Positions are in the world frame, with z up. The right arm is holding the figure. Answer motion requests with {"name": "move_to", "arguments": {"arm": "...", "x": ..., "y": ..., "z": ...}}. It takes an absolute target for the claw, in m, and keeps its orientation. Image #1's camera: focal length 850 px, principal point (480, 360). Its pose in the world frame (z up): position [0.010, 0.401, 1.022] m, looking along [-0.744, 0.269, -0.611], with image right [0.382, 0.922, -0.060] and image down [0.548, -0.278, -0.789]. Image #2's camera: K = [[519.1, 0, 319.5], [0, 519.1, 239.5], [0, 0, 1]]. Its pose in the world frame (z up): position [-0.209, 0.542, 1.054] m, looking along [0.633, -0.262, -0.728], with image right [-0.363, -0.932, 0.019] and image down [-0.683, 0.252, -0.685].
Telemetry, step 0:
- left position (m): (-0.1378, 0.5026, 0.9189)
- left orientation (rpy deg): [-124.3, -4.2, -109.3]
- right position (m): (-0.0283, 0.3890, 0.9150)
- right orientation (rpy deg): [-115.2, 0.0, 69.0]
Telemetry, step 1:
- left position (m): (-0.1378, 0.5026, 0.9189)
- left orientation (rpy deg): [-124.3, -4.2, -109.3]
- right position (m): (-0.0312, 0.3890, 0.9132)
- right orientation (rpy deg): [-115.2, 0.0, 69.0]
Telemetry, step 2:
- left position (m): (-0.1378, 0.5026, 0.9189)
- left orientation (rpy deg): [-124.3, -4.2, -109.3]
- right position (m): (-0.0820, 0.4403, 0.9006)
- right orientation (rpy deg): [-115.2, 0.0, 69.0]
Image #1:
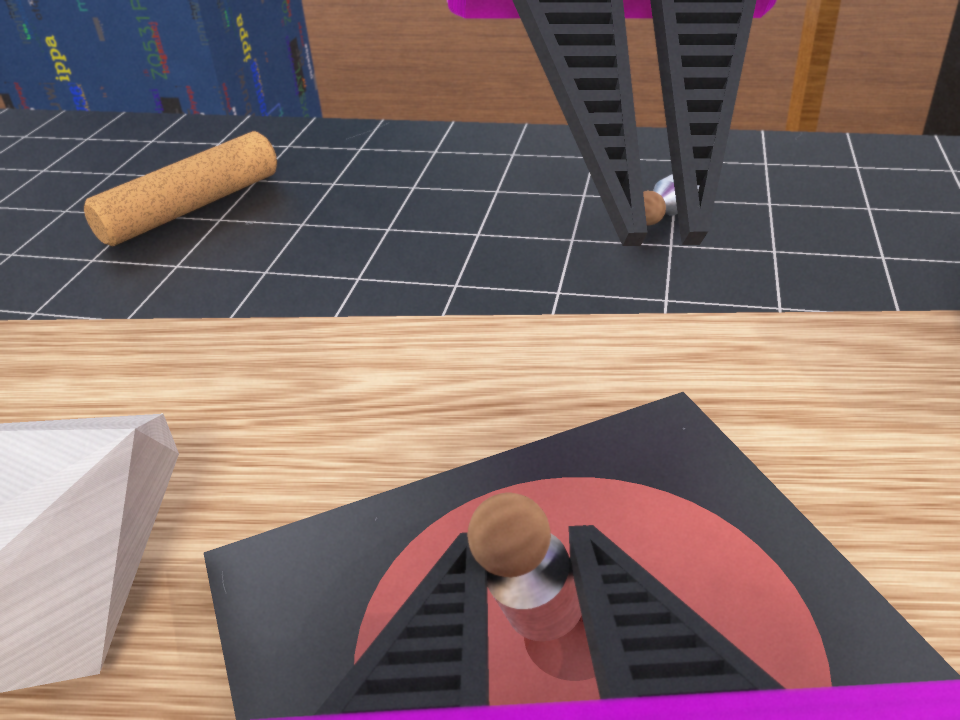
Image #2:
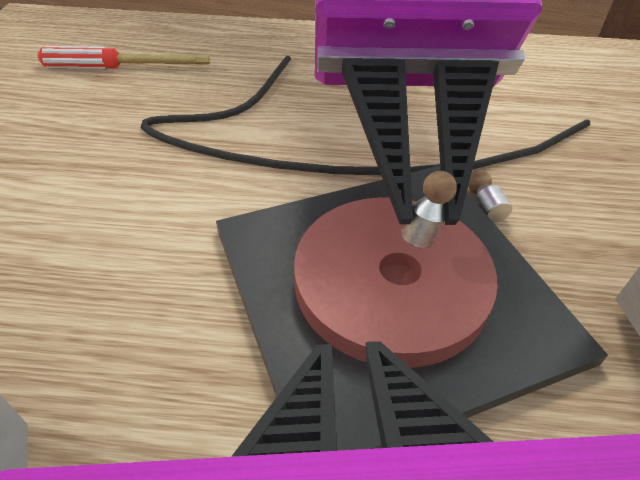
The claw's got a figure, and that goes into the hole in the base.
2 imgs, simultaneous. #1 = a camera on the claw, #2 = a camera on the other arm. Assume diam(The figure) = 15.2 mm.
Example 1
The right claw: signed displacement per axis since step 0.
(-0.0537, 0.0513, -0.0144)
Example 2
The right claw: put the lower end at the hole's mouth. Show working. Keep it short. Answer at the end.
Now at (-0.0820, 0.4403, 0.9006)
Move by (-0.0012, 0.0065, -0.0165)
x: -0.0820 - 0.0012 = -0.0832
y: 0.4403 + 0.0065 = 0.4468
z: 0.9006 - 0.0165 = 0.8841
Final answer: {"name": "move_to", "arguments": {"arm": "right", "x": -0.0832, "y": 0.4468, "z": 0.8841}}
